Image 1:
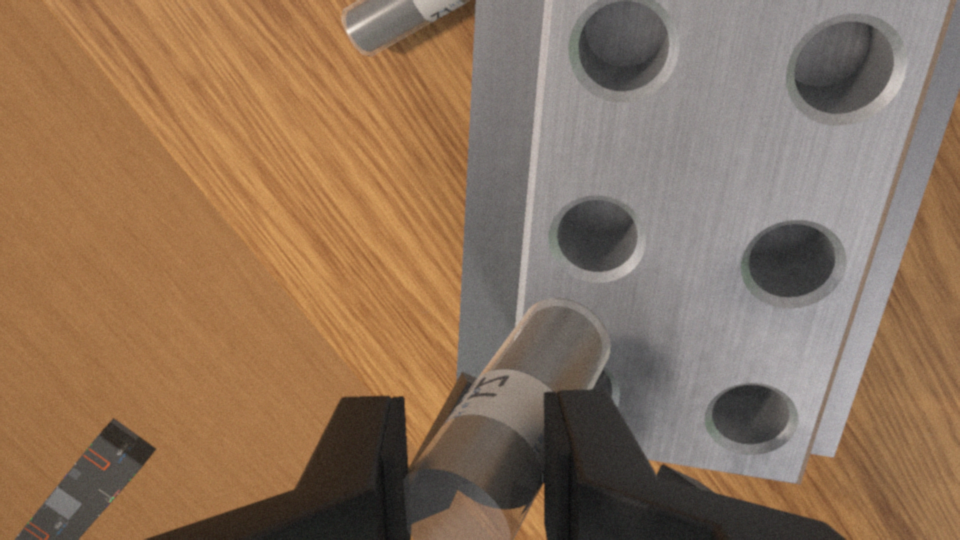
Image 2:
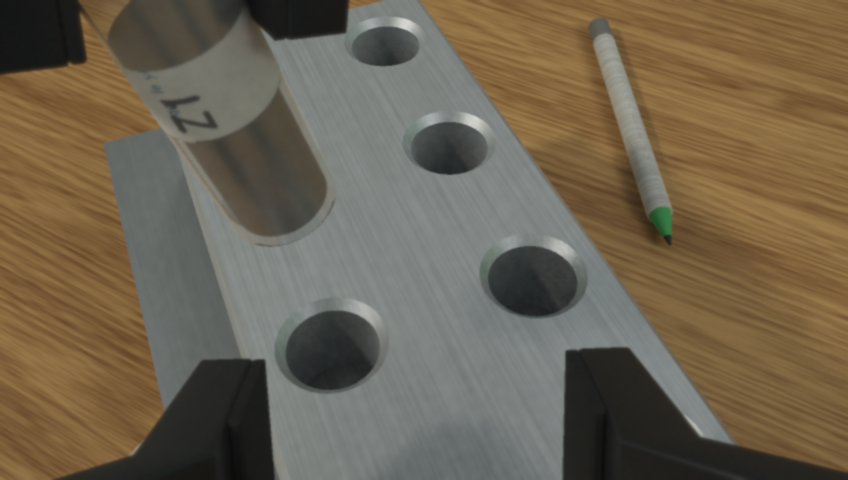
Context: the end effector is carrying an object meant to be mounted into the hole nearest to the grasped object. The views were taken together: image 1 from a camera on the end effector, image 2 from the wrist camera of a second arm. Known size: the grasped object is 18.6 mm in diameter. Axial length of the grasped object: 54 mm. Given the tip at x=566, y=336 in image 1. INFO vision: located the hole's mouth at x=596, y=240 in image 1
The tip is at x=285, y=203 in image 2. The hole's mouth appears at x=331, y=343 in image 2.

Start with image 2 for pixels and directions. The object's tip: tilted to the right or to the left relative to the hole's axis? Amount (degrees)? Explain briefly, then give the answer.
Tip at x=285, y=203
30 mm back along its center line: x=208, y=76
If it were straight, that would be at x=255, y=57
The difference has a component of 48.9 px to the left
At about 7.28 px/mm, that's 48.9 / 7.28 = 6.7 mm
Its back end leans asin(6.7 / 30) = 13° that way, so its tip points to the right
Final answer: 13° right

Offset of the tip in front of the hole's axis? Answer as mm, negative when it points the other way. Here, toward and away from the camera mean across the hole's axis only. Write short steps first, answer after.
Image 2: tip at x=285, y=203, hole at x=331, y=343
Image 1: tip at x=566, y=336, hole at x=596, y=240
Let g be the gap along the axis, d the offset away from image 2's camera, and s the offset to the right in image 2
s ≈ -3.5 mm
In image 2 it looks 24.3 mm out along the axis: 0.56 g + 0.83 d + 0.01 s = 24.3
In image 1 it looks 19.8 mm out along the axis: 0.44 g - 0.89 d + 0.15 s = 19.8
Solving: g = 44.6 mm, d = -0.8 mm
Final answer: 0.8

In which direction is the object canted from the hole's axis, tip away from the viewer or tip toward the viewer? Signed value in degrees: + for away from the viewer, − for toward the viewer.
3
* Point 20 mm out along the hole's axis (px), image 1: x=591, y=278
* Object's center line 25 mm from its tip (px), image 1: x=521, y=408
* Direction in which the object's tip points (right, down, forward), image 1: [0.40, -0.44, 0.81]
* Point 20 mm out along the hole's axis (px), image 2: x=321, y=284
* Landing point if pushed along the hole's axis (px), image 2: x=315, y=350
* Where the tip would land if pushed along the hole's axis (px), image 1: x=581, y=240

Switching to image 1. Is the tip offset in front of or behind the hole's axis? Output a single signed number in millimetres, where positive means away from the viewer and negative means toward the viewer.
0.5
